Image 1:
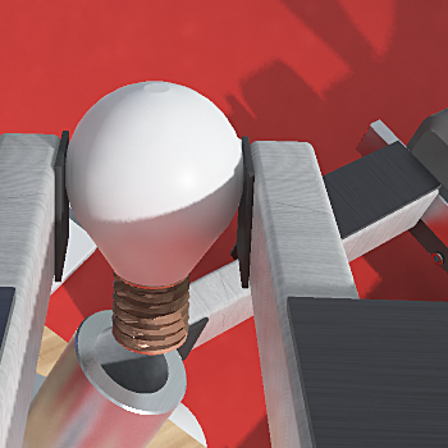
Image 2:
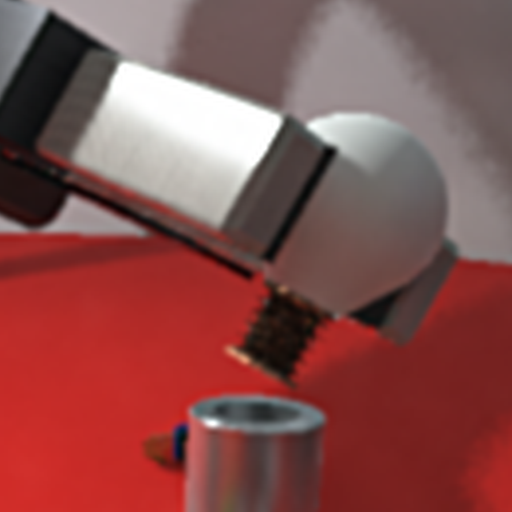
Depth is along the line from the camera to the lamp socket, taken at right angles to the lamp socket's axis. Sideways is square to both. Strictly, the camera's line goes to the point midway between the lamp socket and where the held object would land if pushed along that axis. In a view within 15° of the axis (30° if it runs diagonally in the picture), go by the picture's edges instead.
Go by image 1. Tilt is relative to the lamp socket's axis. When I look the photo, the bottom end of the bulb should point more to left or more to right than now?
left
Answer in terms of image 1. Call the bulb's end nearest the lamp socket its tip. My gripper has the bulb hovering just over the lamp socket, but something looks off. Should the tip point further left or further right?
Further left.
